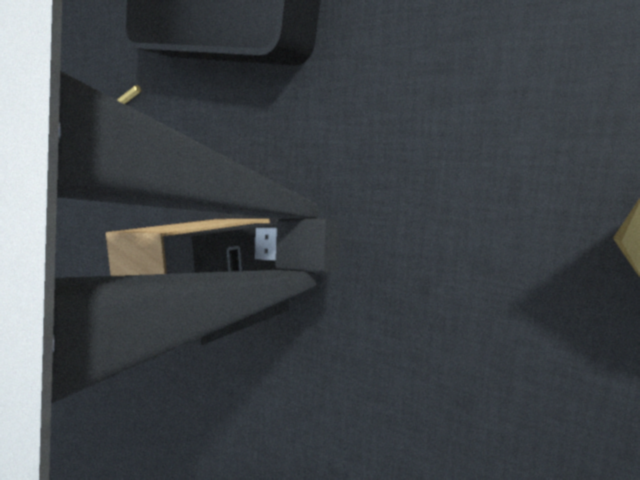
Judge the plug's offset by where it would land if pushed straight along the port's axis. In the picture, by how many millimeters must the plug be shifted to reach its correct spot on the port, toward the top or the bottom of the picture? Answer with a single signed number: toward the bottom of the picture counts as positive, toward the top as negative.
+8.7 mm
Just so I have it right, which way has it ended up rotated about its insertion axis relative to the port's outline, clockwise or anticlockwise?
Clockwise
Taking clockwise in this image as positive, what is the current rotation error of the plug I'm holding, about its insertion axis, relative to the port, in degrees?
+8.7°
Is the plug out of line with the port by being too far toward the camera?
No
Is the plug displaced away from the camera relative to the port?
Yes
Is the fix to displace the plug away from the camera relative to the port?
No
